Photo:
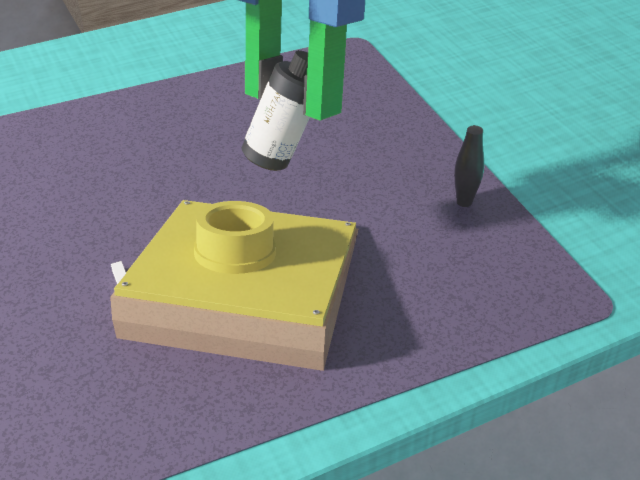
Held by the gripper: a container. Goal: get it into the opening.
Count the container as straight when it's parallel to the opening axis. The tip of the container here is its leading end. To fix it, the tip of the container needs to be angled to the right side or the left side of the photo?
It needs to be angled to the right side.
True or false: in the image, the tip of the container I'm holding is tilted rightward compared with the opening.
False
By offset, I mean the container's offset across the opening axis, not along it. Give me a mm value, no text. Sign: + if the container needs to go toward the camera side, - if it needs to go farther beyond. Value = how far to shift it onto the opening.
18
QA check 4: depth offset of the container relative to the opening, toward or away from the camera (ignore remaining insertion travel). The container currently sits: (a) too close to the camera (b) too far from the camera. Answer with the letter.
b
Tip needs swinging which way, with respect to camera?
Toward the camera.
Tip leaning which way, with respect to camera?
Away from the camera.
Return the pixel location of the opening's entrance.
[235, 217]
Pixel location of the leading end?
[264, 158]
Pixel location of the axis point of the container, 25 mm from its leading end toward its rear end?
[277, 127]
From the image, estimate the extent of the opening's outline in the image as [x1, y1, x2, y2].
[208, 206, 261, 230]
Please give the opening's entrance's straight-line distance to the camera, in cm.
60.7 cm
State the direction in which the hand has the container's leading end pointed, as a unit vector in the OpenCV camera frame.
[-0.39, 0.78, 0.49]
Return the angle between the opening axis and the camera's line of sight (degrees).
63
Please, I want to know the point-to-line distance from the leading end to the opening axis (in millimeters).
26
